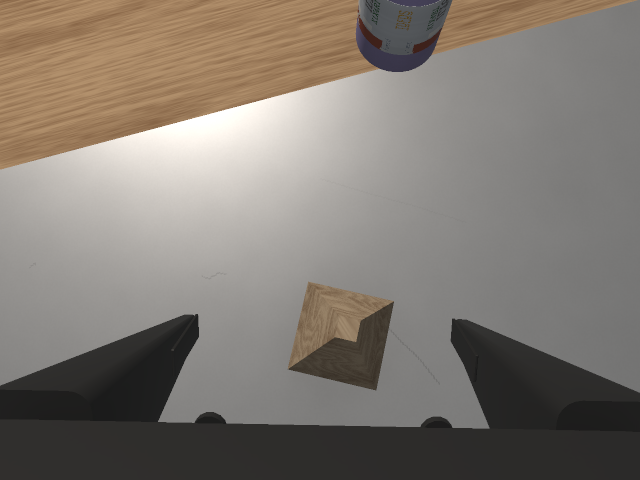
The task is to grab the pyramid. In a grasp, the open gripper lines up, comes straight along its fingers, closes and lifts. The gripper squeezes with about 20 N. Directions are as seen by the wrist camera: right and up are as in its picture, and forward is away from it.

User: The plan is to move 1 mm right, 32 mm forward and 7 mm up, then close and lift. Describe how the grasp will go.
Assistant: It slips out as the fingers close.

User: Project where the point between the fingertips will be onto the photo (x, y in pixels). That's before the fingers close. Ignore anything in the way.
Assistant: [327, 291]

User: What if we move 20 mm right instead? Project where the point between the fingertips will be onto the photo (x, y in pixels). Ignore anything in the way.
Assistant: [393, 327]

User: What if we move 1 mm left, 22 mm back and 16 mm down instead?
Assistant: [320, 407]
